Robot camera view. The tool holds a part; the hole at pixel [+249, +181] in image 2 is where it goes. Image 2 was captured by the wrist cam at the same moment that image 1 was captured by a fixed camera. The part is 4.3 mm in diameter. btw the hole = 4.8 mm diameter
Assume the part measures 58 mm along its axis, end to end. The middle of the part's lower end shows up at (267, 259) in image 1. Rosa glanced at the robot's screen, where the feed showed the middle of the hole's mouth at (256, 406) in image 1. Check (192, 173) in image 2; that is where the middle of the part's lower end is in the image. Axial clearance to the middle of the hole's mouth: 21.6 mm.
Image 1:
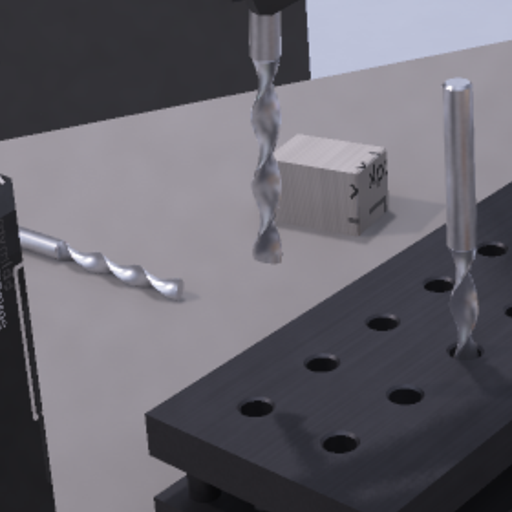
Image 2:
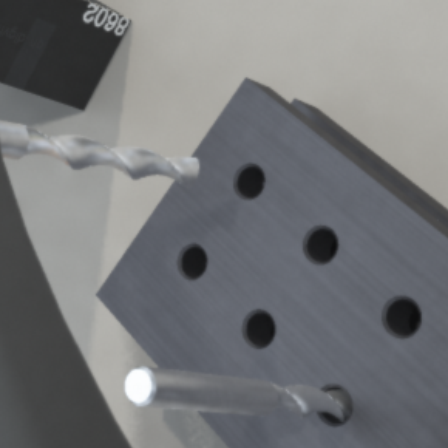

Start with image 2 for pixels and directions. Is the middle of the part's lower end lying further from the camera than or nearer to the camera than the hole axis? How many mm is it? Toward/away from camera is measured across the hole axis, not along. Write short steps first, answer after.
Image 2: leading end at (192, 173), hole at (249, 181)
Image 1: leading end at (267, 259), hole at (256, 406)
Let g be the gap along the axis, d the offset away from image 2's camera, and s the offset downward in image 2
s ≈ 1.3 mm
In image 2 it looks 7.4 mm out along the axis: 0.55 g + 0.83 d - 0.01 s = 7.4
In image 1 it looks 20.7 mm out along the axis: 0.85 g - 0.49 d - 0.2 s = 20.7
Solving: g = 21.6 mm, d = -5.4 mm
=> 5.4 mm nearer
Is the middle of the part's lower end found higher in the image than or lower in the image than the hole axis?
Lower
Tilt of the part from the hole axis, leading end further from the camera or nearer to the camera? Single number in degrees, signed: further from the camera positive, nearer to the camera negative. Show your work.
If it were straight, the part would be seen about 36° from end-on
It's seen about 40° from end-on
Its tail end leans 40 - 36 = 4° further from the camera, so its leading end points nearer to the camera
=> -4
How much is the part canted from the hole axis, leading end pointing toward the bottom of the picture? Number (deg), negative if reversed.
-5
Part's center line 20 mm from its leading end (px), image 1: (265, 136)
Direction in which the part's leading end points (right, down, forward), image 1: [0.05, 0.91, 0.42]
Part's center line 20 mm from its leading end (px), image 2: (89, 155)
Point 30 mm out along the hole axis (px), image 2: (127, 142)
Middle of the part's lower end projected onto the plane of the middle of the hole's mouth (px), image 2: (276, 199)
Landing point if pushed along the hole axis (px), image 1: (276, 388)
